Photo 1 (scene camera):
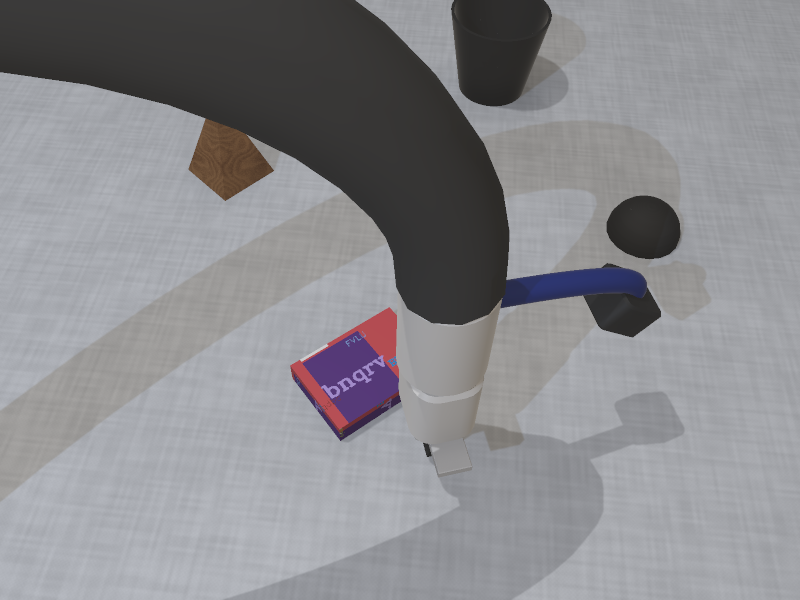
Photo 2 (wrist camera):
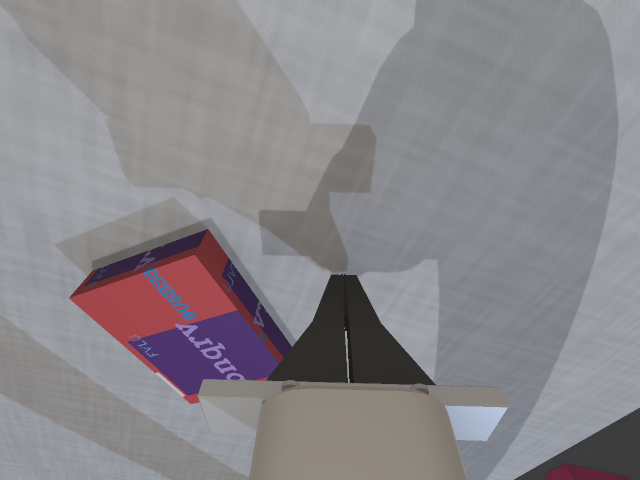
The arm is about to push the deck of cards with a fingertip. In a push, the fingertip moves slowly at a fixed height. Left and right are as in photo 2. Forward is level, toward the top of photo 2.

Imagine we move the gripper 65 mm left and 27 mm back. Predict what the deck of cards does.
It slides along with almost no turn.
